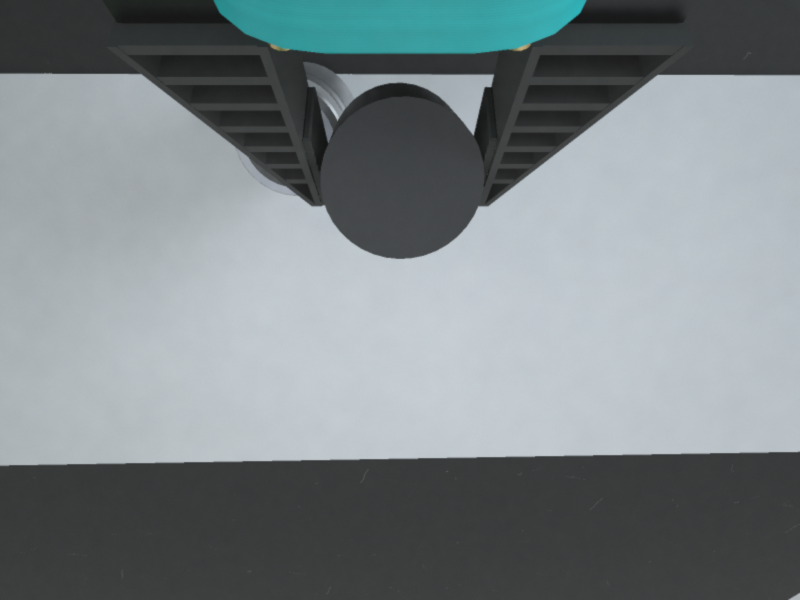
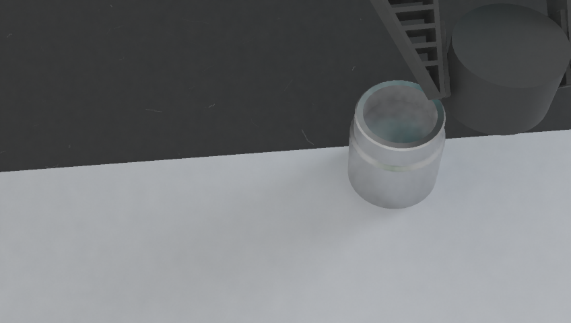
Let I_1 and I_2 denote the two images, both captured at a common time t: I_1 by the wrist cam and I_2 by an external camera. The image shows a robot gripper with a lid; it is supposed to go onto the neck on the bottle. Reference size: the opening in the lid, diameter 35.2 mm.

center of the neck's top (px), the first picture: (289, 142)
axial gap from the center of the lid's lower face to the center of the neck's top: 10.1 mm
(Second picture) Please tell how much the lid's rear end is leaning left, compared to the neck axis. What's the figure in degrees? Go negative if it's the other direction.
-1
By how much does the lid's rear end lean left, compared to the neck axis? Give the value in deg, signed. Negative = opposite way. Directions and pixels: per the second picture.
-1
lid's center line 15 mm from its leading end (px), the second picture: (503, 64)
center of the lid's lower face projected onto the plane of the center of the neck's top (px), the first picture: (397, 148)
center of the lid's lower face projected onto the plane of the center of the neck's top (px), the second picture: (488, 110)
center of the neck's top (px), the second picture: (400, 113)
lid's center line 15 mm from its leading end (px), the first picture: (400, 173)
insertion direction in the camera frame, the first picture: [-0.02, -0.55, 0.83]
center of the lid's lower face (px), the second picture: (493, 93)
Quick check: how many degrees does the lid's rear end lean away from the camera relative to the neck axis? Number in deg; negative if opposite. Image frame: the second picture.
1
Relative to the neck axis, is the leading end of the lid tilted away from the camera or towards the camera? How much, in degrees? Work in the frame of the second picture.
1° towards
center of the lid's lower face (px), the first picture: (398, 157)
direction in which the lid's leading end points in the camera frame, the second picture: [0.02, 0.57, 0.82]
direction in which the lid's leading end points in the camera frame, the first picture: [-0.05, -0.55, 0.83]
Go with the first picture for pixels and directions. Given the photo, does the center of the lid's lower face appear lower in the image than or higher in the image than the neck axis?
lower
